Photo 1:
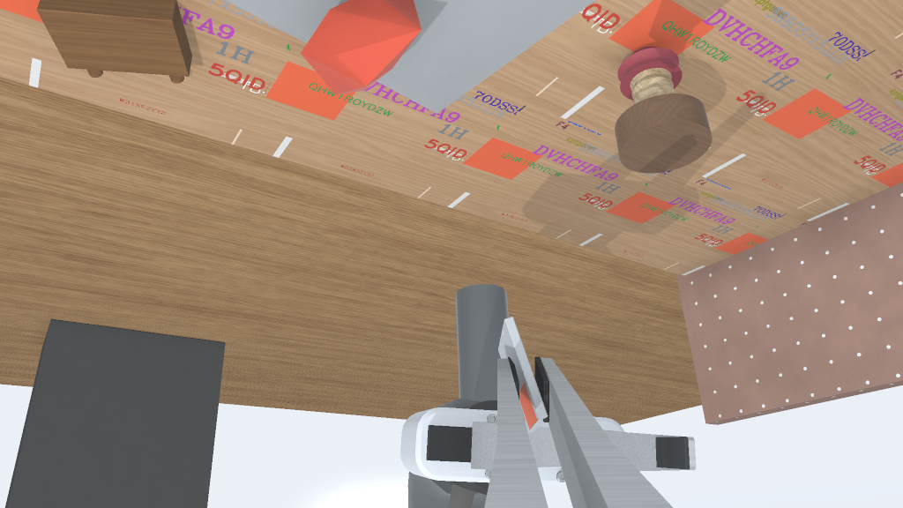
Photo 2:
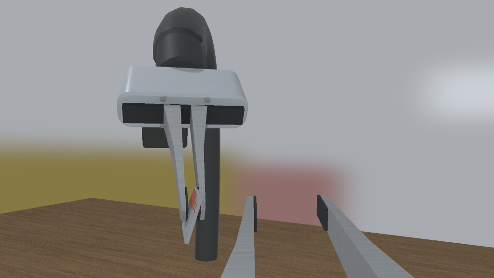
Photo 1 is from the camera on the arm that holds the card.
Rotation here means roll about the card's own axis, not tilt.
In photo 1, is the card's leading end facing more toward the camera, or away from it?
away
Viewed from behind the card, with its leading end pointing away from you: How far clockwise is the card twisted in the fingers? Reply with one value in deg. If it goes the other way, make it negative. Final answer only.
-17
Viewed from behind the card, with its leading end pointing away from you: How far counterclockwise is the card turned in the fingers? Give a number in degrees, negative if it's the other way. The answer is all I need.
17
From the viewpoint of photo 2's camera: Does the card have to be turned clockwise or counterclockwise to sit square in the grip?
counterclockwise
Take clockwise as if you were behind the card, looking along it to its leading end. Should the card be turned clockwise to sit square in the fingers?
yes
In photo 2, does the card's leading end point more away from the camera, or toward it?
toward
